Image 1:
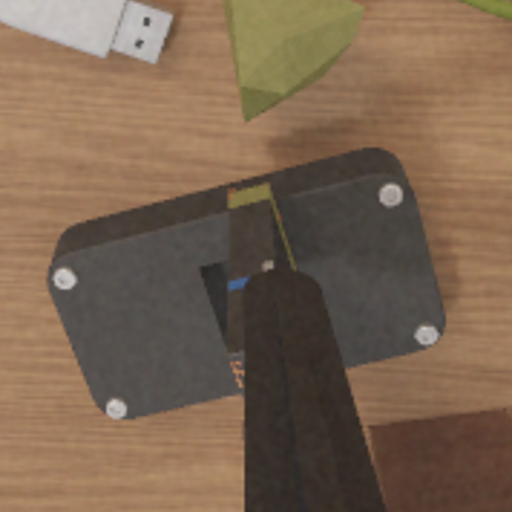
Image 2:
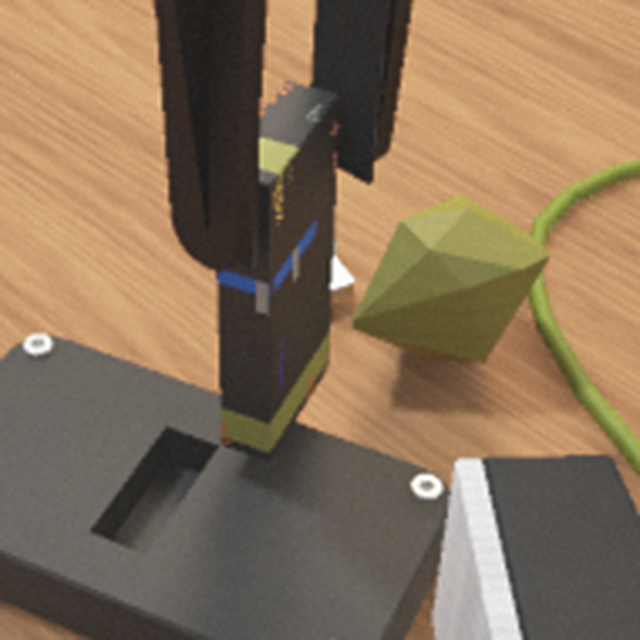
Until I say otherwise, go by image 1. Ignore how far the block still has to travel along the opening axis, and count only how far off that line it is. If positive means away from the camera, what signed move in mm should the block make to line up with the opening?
+24 mm
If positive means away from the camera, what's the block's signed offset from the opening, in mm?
-24 mm
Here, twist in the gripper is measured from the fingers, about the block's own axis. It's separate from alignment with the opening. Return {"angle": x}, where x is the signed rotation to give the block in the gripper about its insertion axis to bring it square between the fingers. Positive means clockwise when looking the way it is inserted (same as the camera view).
{"angle": 16}
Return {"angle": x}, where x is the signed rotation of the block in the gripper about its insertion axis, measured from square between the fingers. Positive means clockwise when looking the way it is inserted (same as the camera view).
{"angle": -16}
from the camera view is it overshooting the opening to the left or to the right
to the right
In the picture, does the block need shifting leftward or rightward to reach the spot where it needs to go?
It needs shifting leftward.
